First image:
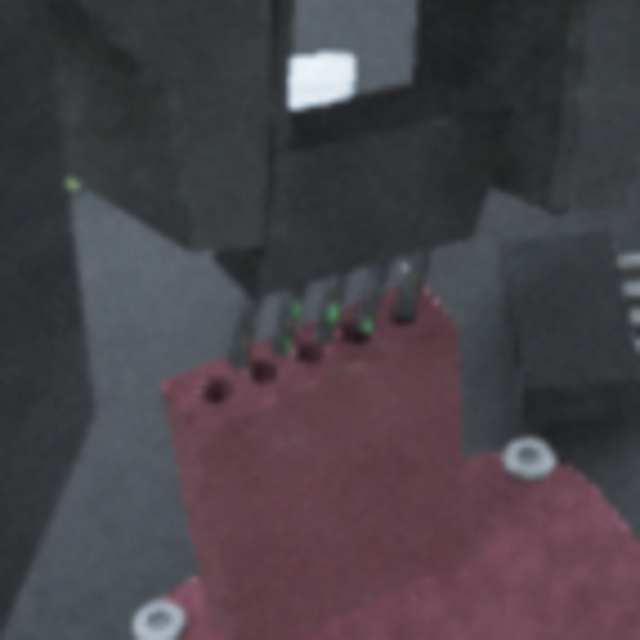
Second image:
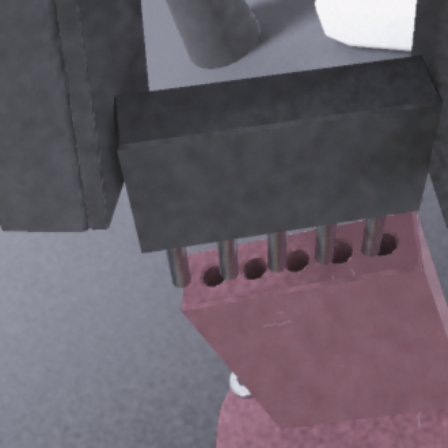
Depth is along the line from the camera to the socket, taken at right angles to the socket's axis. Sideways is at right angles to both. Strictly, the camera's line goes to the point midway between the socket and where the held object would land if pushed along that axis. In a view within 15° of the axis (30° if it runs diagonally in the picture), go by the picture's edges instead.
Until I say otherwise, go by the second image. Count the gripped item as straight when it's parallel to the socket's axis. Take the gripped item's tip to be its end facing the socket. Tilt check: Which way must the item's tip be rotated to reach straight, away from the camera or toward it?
The tip must be rotated 9° toward the camera.
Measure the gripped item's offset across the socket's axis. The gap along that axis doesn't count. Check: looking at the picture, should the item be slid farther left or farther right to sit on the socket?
Farther right
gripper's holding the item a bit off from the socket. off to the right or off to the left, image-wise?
to the left
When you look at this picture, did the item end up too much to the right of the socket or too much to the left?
left
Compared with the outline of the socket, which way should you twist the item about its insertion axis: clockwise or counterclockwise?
Twist it clockwise.
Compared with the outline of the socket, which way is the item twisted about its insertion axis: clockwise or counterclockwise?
It's twisted counterclockwise.
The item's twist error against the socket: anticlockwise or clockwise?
The twist error is anticlockwise.
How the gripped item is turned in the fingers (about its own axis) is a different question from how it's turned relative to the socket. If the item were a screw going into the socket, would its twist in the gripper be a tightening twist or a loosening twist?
It would be a loosening twist of 11 degrees.
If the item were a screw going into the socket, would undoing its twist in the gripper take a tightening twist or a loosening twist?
It would take a tightening twist of 11 degrees.
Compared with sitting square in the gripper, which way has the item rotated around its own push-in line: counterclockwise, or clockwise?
It has rotated counterclockwise, by 11 degrees.
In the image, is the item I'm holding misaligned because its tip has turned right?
No
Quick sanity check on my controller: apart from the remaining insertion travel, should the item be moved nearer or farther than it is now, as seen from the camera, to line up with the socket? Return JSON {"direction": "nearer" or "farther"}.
{"direction": "farther"}
